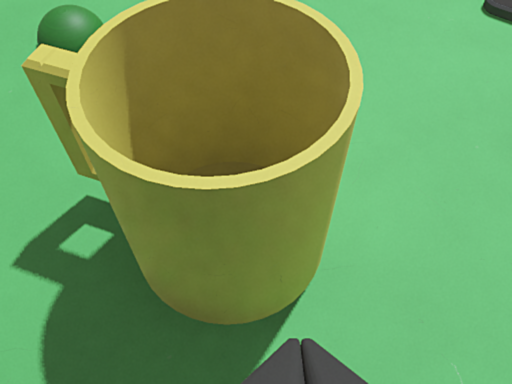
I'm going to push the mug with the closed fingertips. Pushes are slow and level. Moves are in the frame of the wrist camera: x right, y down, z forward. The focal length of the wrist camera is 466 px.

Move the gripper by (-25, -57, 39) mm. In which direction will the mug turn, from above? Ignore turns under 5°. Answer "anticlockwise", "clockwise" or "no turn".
no turn
